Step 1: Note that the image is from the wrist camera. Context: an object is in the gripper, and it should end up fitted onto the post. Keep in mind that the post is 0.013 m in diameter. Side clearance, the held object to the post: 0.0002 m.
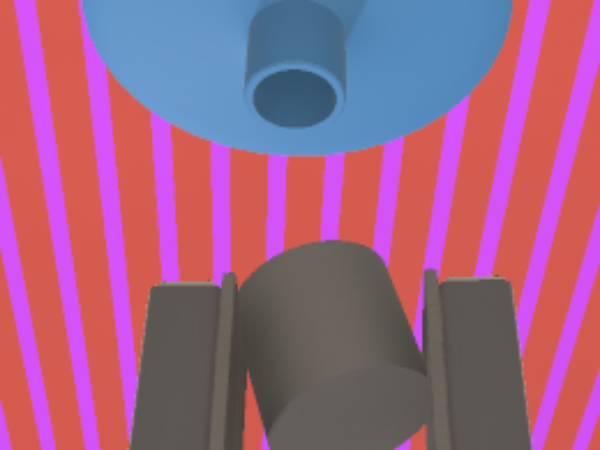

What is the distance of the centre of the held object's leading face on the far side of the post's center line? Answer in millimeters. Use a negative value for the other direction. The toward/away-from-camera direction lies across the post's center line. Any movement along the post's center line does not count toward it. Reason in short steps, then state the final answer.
Leading end at (310, 292), post at (294, 99)
Gap along the axis ≈ 31.1 mm
Pushed straight on, it lands at (313, 88)
Its miss has a component of 11.8 px toward the camera
Scale that way ≈ 5.61 px/mm
Offset = 11.8 / 5.61 = 2.1 mm
Answer: -2.1
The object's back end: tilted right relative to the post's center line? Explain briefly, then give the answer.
Leading end at (310, 292)
10 mm back along its center line: (336, 369)
If it were straight, that would be at (309, 373)
The difference has a component of 26.9 px right
At about 9.82 px/mm, that's 26.9 / 9.82 = 2.7 mm
Its back end leans asin(2.7 / 10) = 16° that way, so its leading end points left
Answer: yes
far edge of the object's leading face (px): (309, 340)
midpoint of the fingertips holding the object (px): (332, 316)
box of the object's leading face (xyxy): [231, 238, 386, 343]
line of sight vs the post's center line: 45 degrees
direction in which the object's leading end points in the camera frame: [-0.27, -0.64, 0.72]
